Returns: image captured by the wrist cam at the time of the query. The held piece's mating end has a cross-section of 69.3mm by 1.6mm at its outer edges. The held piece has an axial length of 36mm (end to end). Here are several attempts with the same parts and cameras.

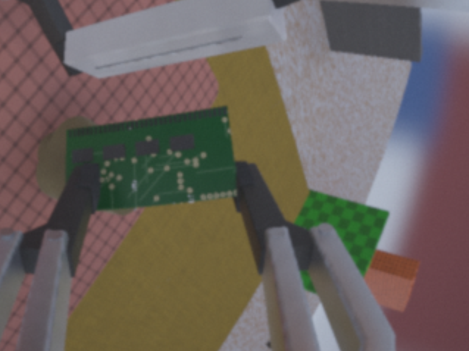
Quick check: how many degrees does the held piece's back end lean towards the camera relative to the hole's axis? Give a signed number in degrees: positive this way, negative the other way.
+9
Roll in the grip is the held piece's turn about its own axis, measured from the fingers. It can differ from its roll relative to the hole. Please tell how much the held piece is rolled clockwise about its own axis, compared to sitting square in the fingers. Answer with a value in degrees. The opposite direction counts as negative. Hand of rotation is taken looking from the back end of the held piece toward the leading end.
-14
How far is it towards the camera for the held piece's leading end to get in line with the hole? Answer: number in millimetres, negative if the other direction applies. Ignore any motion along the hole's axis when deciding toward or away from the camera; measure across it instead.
+4.5
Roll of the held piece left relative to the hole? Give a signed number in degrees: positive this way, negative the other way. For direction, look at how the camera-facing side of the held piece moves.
-16
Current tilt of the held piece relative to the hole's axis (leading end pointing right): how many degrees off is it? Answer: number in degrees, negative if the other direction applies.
-3
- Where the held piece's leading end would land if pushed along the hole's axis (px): [143, 58]

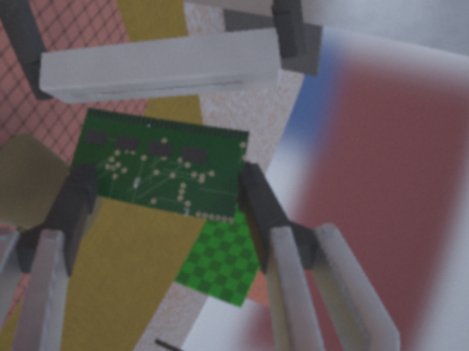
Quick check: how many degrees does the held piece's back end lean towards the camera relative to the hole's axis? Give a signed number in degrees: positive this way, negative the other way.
+6
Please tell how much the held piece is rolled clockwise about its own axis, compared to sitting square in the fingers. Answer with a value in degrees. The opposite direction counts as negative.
-12
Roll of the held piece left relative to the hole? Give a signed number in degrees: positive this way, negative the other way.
-1
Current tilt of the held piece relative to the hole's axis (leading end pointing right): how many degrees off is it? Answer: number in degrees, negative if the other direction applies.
+14
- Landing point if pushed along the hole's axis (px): [164, 94]

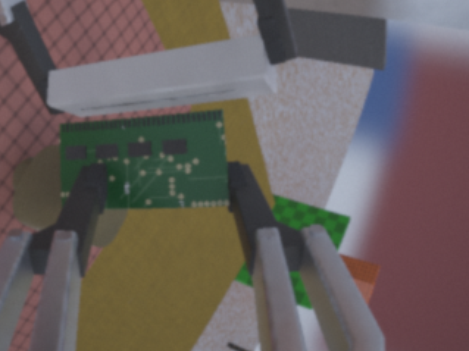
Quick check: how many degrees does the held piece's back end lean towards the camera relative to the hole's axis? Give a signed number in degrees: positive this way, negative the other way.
-4
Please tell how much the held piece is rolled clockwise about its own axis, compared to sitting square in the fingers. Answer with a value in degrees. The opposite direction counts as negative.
-16
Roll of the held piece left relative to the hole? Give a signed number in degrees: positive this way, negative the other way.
-7
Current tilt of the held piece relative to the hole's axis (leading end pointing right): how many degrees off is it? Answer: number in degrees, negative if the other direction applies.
-2
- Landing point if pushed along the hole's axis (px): [136, 99]

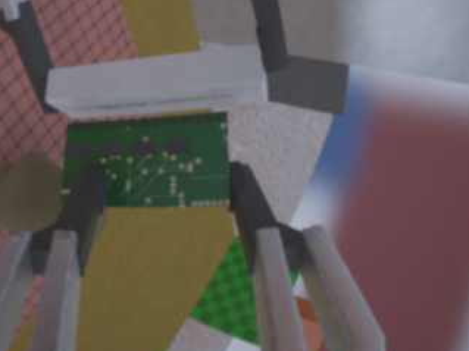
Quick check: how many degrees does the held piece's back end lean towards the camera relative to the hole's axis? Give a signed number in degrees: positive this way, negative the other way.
0
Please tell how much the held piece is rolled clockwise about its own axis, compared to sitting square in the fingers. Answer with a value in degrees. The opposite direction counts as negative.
-17
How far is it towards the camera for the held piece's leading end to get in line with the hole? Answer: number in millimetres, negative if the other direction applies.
-6.8
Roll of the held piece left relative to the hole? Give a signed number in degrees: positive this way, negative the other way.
-1
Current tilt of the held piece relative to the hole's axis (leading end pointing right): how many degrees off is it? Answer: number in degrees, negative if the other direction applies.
0
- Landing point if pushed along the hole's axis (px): [143, 98]
